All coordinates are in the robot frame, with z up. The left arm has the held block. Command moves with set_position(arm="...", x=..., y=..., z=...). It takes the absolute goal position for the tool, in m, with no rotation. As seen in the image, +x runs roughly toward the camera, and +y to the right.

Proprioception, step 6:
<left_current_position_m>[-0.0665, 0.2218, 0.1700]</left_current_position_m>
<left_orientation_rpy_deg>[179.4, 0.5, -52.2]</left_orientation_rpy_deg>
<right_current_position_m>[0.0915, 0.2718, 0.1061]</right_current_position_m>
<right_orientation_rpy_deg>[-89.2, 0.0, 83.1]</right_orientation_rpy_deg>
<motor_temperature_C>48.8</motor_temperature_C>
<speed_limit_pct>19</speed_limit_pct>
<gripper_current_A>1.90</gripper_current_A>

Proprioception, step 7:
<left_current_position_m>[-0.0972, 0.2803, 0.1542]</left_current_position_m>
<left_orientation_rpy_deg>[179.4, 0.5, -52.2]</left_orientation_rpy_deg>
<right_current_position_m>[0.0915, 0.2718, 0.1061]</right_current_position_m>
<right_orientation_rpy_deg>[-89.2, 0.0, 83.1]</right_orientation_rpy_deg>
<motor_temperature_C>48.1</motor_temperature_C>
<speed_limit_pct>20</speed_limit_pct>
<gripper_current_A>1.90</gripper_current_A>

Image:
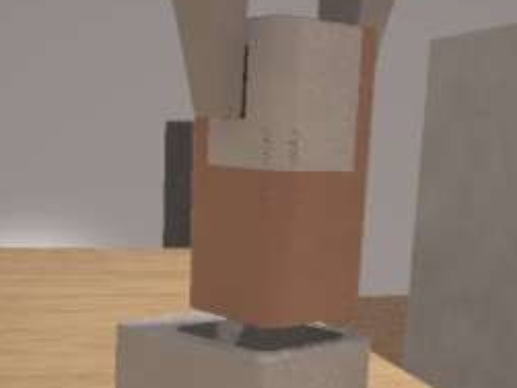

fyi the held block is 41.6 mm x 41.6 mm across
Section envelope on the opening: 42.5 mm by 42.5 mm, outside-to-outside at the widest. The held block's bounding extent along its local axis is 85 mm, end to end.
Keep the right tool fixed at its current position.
set_position(arm="right", x=0.0915, y=0.2718, z=0.1061)
